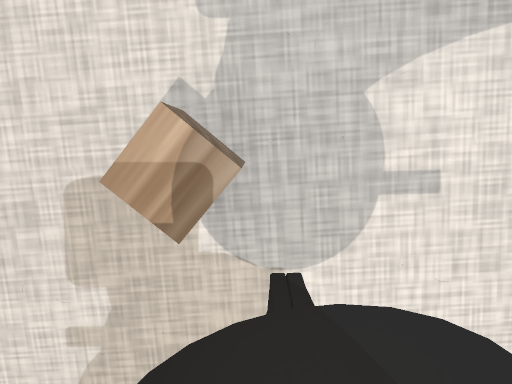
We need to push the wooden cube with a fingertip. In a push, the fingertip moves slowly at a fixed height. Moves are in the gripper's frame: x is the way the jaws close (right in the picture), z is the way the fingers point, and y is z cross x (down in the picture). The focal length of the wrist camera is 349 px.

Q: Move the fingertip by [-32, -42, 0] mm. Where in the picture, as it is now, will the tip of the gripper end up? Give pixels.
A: [205, 191]

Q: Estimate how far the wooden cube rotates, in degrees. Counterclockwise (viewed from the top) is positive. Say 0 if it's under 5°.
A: 0

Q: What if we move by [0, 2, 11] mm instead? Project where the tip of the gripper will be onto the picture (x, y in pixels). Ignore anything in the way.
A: [284, 279]
